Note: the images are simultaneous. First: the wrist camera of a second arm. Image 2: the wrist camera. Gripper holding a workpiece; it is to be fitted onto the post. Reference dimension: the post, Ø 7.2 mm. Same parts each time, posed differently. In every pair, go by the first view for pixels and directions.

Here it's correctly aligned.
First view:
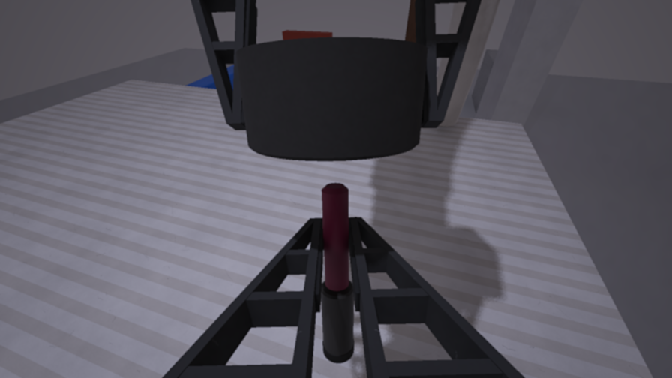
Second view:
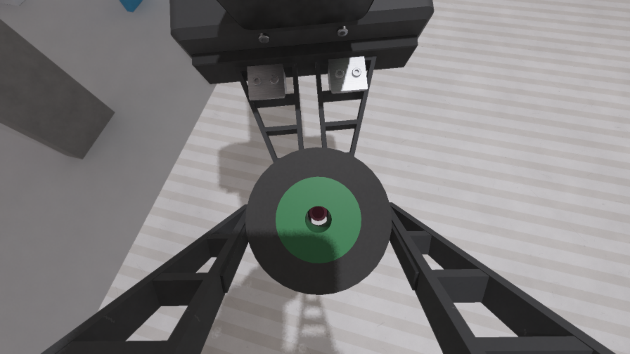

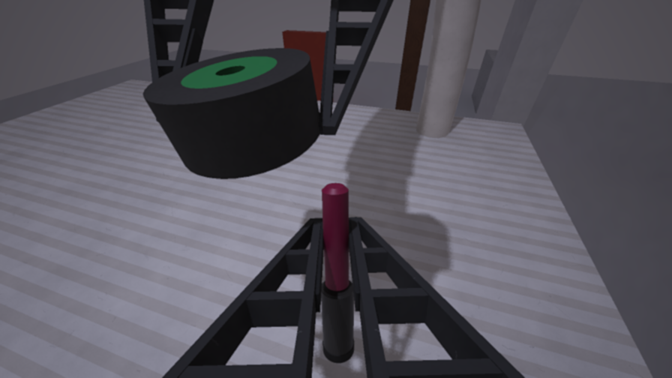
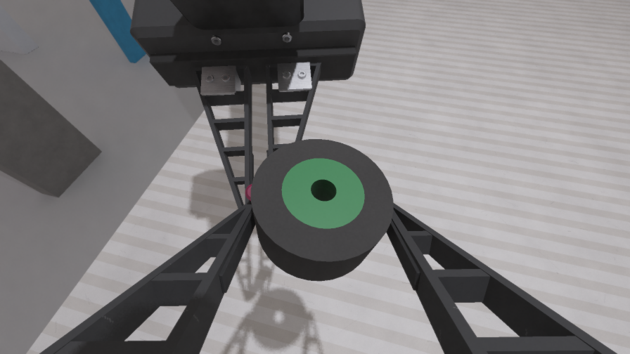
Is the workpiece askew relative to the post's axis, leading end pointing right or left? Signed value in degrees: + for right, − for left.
9
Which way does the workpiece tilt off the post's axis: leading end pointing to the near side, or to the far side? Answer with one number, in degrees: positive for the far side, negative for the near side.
19
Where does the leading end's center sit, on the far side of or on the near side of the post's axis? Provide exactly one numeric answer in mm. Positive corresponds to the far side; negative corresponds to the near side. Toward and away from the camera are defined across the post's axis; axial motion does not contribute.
17.8
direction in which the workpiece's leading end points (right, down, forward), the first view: [0.12, 0.76, 0.64]

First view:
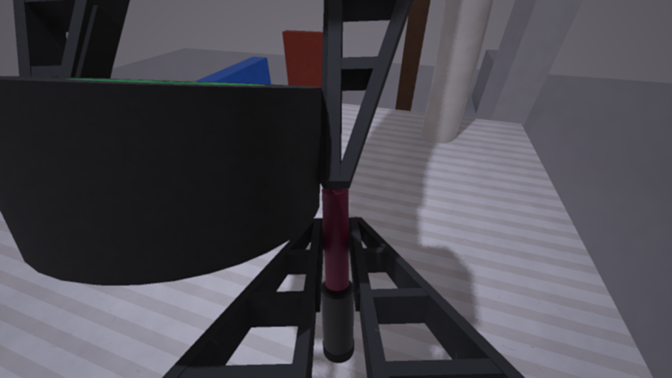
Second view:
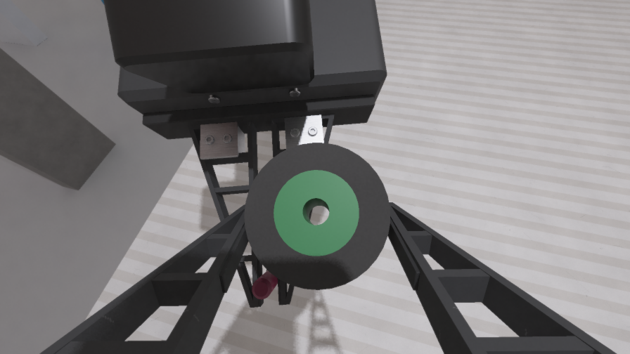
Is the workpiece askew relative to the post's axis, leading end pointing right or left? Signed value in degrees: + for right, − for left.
-3
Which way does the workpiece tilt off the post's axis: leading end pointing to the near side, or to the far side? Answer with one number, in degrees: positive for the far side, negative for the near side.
3
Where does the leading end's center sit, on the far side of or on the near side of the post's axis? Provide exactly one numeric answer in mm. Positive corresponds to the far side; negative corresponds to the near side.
-18.6
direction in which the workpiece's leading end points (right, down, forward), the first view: [-0.04, 0.93, 0.37]
